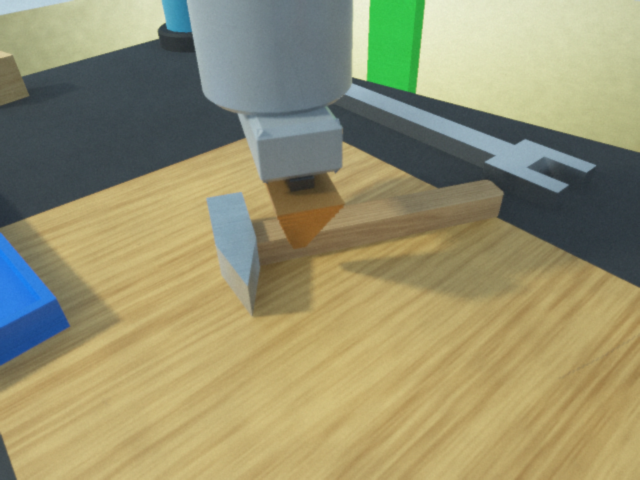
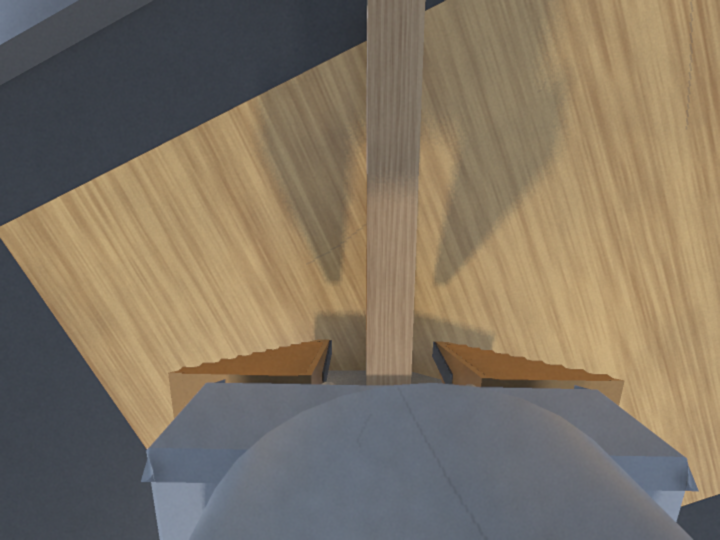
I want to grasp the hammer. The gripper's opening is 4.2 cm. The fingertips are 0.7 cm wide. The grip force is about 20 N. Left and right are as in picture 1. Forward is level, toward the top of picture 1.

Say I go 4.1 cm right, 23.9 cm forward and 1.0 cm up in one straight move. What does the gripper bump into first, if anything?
Nothing
